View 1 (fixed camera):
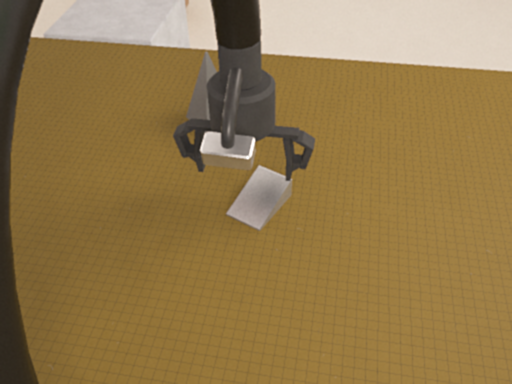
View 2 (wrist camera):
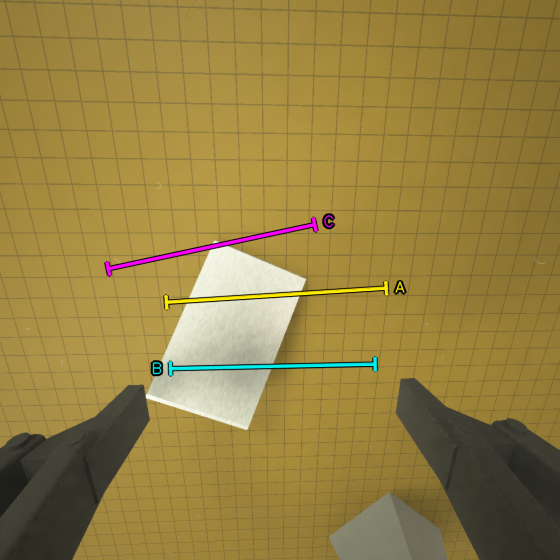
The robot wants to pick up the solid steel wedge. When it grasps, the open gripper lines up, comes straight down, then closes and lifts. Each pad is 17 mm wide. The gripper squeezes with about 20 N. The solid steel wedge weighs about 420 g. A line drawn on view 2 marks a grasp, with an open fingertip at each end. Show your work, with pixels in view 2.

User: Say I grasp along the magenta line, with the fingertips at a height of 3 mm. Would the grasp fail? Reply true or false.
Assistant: Open fingertips: (108, 268) and (314, 224)
Way in: clear.
The fingers overlap it by 4 mm from their tips.
They meet a corner or a slope.
That's too steep for friction to hold.
Answer: true
